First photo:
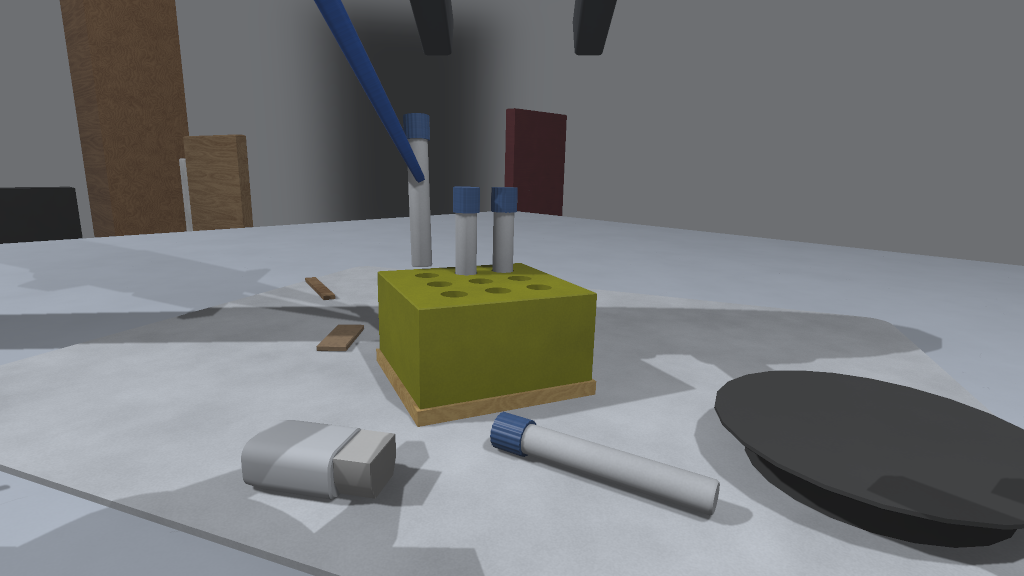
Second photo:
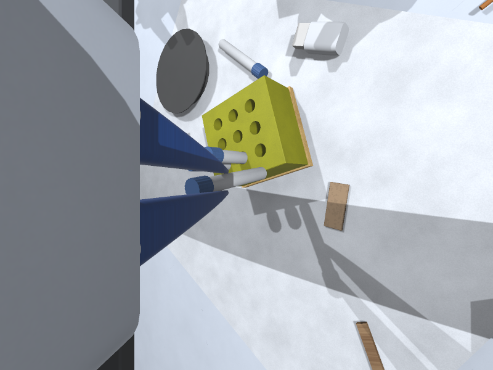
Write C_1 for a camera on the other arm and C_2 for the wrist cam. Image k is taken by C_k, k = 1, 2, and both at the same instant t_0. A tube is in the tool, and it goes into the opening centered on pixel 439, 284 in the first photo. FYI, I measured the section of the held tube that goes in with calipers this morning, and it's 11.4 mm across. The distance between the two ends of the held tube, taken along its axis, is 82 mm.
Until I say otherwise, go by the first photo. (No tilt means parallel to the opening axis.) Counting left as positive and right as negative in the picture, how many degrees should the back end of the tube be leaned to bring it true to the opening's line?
-2°
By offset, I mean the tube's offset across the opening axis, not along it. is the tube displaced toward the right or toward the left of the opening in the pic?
toward the left
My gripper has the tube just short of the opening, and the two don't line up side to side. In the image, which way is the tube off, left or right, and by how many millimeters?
Left, 9.0 mm
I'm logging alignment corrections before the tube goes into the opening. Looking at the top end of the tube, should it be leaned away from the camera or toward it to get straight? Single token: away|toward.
toward
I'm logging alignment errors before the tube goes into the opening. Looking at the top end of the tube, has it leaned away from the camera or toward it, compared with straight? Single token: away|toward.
away
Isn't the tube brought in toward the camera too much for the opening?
No
